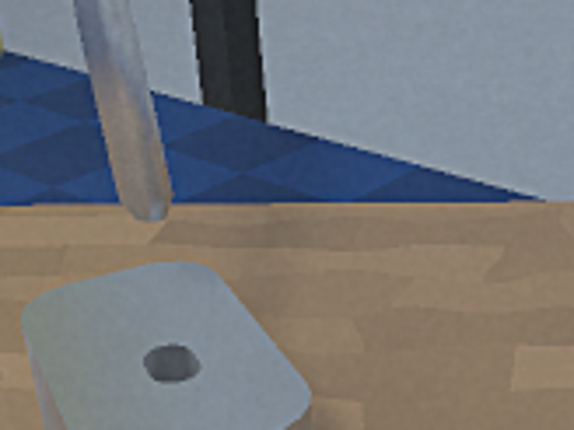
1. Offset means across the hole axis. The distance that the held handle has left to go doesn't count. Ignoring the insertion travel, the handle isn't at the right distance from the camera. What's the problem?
It's too far from the camera.

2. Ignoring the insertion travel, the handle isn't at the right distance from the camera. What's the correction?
Bring it closer to the camera.

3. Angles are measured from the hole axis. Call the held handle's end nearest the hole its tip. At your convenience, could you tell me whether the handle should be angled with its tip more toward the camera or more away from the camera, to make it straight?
Away

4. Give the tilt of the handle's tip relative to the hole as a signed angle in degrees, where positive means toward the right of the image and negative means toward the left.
+4°

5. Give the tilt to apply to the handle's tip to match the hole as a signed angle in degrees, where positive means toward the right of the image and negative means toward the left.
-4°

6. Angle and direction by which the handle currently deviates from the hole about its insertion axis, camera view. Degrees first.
30° counterclockwise

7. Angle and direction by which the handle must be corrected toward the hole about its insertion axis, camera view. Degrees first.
30° clockwise

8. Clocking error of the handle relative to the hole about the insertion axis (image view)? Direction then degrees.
CCW 30 deg
